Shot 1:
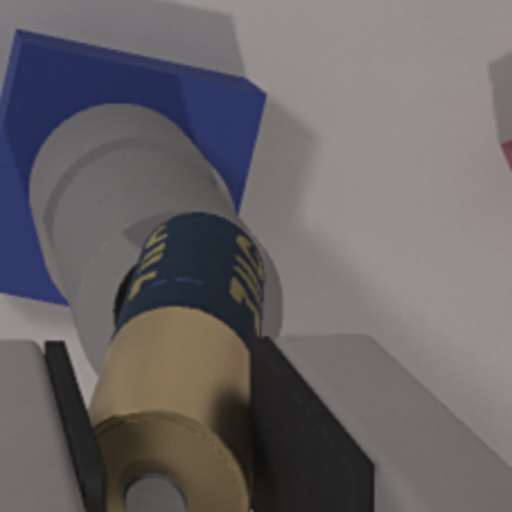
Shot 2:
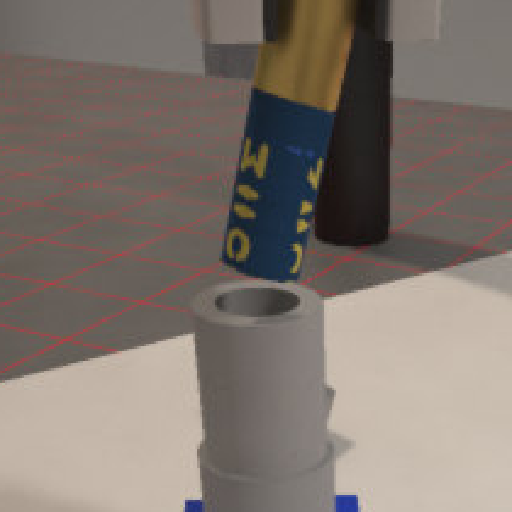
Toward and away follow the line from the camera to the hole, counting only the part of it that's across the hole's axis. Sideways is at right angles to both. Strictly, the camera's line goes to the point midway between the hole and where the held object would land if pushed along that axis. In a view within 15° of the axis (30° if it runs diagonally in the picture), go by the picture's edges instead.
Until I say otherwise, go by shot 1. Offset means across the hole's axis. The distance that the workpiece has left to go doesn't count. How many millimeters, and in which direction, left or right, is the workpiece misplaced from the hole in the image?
5.5 mm, right

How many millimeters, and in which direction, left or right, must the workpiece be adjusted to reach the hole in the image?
5.5 mm, left

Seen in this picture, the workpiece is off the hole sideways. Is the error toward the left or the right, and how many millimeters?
Toward the right, 5.5 mm

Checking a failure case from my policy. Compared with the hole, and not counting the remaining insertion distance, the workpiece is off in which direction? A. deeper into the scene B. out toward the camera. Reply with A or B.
B

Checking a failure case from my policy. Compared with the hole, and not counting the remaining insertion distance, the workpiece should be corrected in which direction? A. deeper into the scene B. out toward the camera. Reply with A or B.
A

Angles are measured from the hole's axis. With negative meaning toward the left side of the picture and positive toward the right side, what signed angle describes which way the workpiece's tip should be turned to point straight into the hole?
-14°
